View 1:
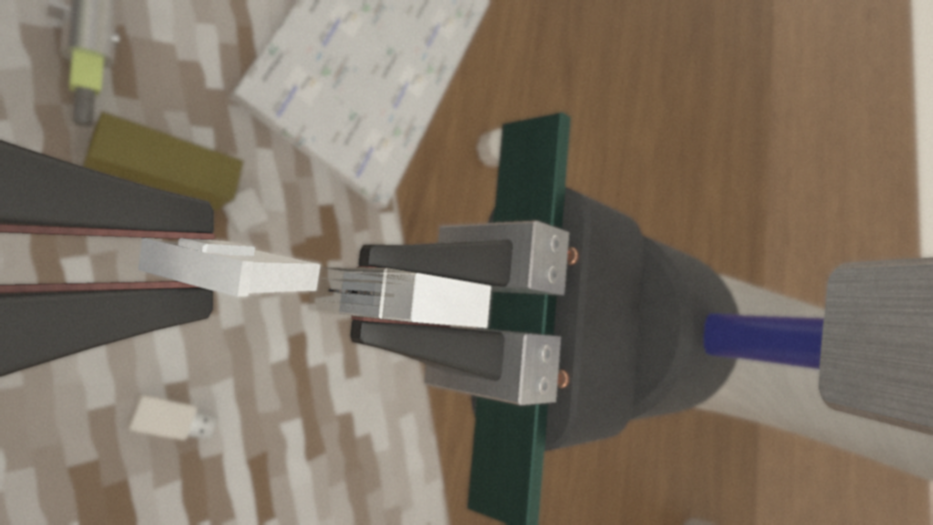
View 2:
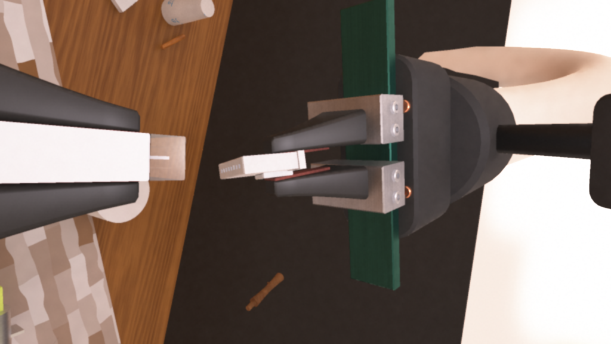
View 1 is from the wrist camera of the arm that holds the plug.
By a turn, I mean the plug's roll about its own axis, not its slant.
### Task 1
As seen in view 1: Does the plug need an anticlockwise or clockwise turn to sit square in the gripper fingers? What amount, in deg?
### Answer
10° anticlockwise

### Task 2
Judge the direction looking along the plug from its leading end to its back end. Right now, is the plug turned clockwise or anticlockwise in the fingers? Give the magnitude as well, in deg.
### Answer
10° anticlockwise

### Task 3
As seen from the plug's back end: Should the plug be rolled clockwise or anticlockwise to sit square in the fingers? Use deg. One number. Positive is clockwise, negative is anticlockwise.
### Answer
-10
